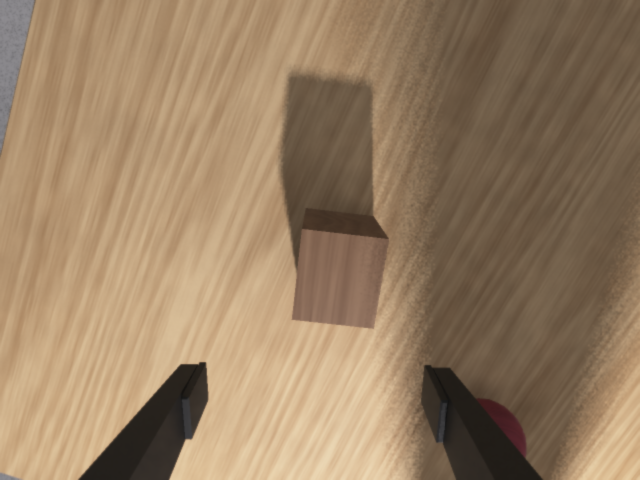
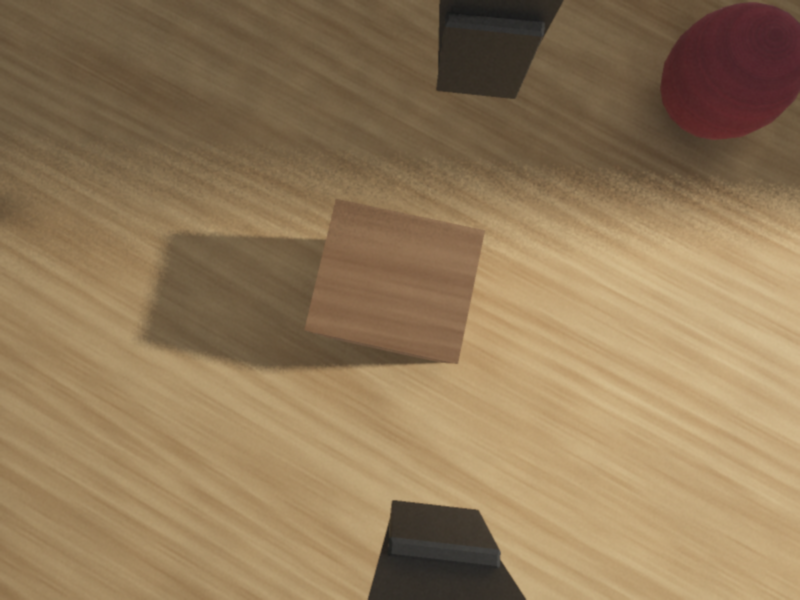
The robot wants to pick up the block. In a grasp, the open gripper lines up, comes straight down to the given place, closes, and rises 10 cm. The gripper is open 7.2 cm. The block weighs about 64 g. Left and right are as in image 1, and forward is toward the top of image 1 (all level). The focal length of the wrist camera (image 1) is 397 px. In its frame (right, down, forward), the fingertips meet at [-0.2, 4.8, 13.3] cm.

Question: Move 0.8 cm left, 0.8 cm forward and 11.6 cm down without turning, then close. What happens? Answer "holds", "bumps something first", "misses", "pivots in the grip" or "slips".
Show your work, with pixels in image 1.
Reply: Open fingertips: [244, 255] and [362, 256]
Their height above the table: 0.3 cm
Way in: a finger hits the block at [376, 302].
Answer: bumps something first

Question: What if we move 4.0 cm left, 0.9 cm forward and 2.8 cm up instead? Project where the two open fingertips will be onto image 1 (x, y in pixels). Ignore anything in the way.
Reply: [25, 415] and [300, 418]

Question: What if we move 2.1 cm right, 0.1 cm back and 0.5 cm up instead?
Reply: [267, 393] and [489, 396]

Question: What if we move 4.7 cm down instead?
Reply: [236, 318] and [396, 320]

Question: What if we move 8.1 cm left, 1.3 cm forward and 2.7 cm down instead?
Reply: [16, 311] and [200, 314]
